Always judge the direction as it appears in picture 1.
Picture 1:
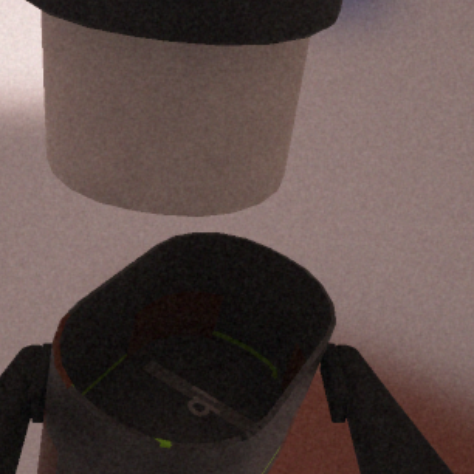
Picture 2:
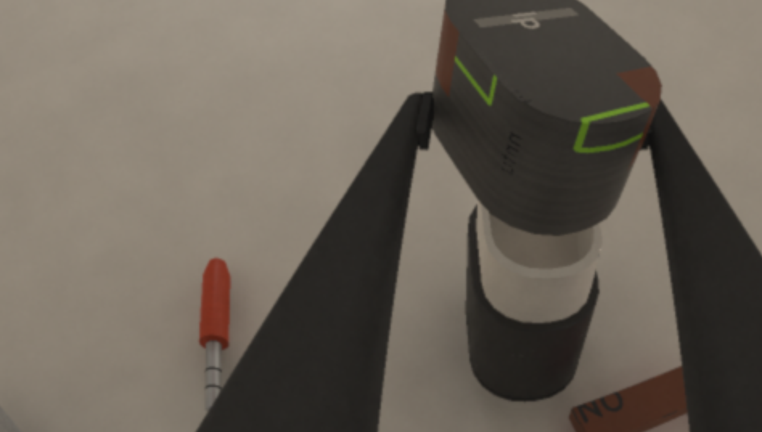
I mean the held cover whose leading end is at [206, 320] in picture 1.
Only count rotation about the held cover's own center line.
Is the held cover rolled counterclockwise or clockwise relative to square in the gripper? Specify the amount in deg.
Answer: Clockwise, 31°
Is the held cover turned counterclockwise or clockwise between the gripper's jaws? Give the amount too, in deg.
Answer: Clockwise, 31°
